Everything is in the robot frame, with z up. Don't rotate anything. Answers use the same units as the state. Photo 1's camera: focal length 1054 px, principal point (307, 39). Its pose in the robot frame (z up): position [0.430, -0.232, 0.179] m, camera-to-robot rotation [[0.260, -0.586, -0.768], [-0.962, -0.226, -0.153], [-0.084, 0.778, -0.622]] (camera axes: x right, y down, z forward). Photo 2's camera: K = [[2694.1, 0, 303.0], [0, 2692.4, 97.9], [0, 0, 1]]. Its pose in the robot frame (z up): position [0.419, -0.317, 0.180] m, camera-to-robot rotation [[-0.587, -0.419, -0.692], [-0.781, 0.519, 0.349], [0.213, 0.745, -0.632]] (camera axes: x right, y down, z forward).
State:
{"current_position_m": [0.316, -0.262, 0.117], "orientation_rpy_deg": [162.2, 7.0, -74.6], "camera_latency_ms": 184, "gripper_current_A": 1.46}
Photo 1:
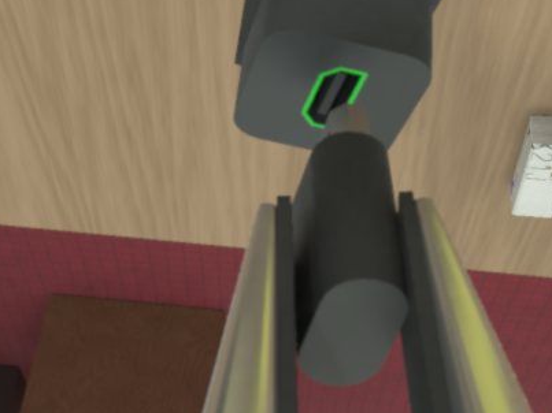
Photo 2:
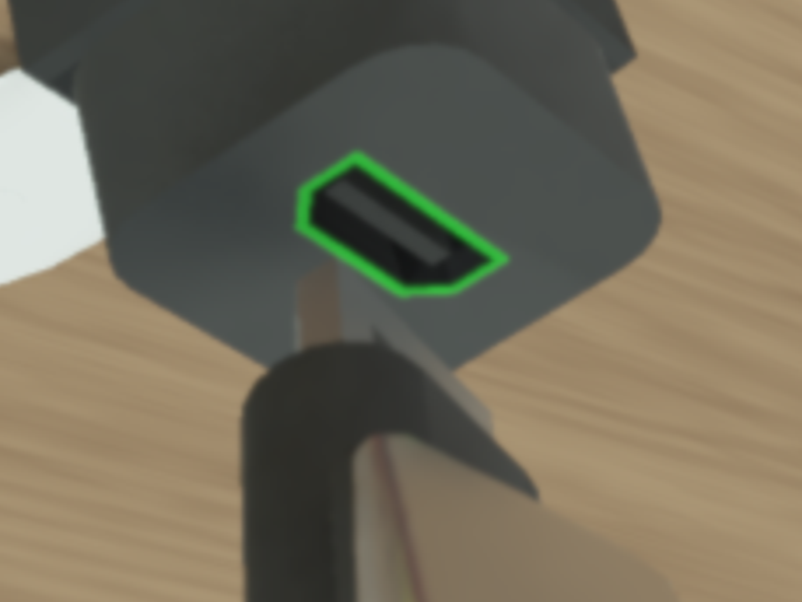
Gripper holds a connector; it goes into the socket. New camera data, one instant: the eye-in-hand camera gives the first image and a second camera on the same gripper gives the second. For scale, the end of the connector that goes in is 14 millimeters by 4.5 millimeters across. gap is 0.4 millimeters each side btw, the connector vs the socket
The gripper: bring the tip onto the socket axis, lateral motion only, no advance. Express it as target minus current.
[-0.005, 0.000, 0.000]
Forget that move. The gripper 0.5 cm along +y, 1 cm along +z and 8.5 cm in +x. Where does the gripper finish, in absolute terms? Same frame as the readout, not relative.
[0.401, -0.257, 0.127]
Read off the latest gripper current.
1.46 A
